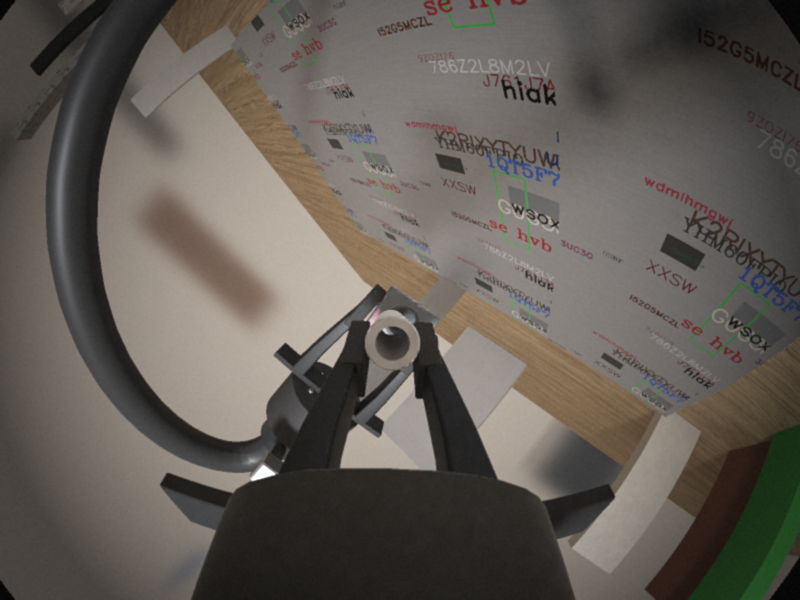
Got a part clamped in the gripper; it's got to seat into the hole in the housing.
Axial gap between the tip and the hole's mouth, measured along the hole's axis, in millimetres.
Unclear when looking along the axis: about 10 to 35 mm. A side view would help.

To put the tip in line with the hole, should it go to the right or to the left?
Right

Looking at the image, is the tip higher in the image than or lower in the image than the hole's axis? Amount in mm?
Higher, 1.1 mm
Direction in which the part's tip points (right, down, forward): [-0.01, 0.01, 1.00]
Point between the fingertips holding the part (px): (391, 337)
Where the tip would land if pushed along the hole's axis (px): (390, 321)
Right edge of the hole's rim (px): (416, 322)
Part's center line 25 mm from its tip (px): (391, 327)
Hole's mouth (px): (402, 322)

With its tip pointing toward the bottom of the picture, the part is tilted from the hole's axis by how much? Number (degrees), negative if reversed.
8

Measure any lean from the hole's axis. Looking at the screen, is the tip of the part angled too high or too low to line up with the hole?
Too low
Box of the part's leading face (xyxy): [375, 309, 406, 340]
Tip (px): (390, 325)
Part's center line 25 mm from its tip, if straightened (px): (390, 333)
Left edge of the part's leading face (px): (375, 325)
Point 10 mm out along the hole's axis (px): (402, 325)
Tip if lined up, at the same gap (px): (402, 326)
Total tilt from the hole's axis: 8°
